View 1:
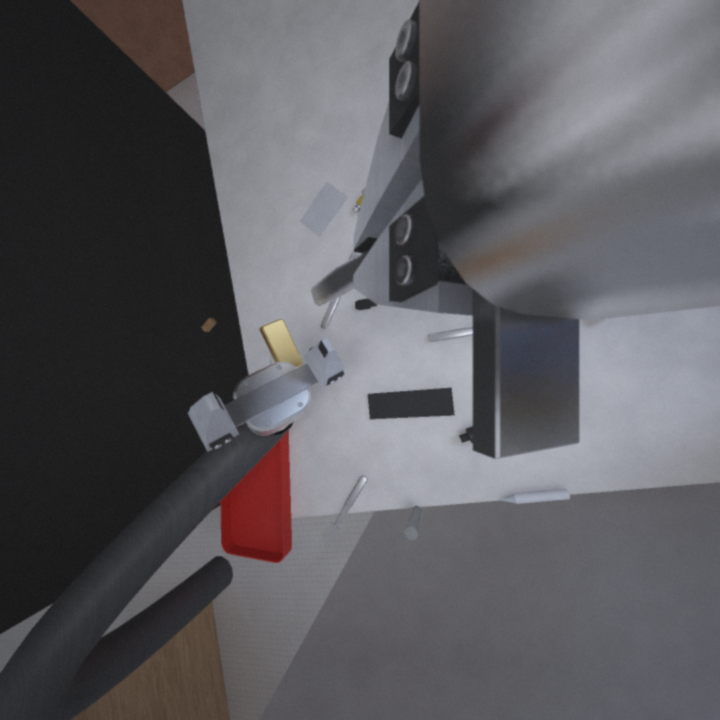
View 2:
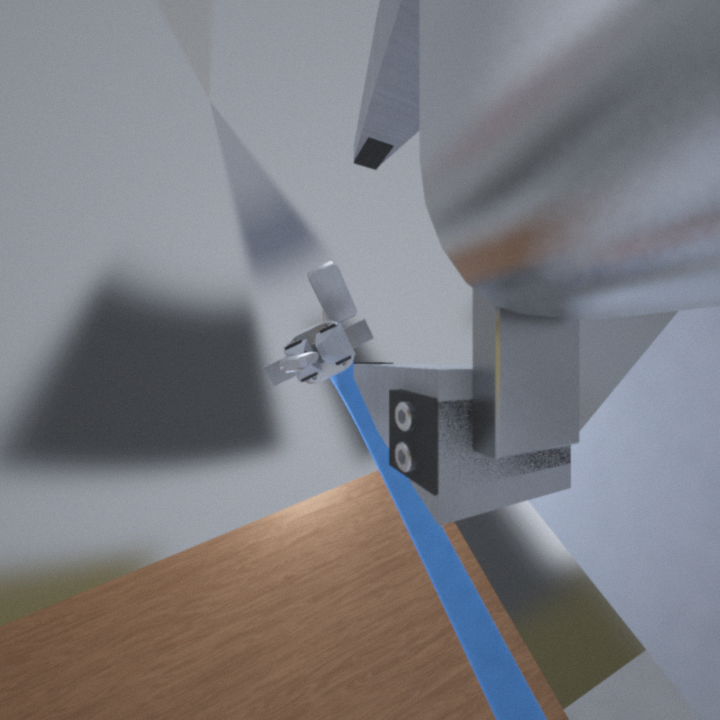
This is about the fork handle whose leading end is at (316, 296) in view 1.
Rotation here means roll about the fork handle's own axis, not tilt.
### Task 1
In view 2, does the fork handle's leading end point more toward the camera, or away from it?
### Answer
Toward
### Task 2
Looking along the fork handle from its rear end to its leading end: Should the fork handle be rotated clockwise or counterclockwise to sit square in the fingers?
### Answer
Clockwise
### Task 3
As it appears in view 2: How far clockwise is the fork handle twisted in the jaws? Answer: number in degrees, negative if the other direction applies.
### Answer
17.1
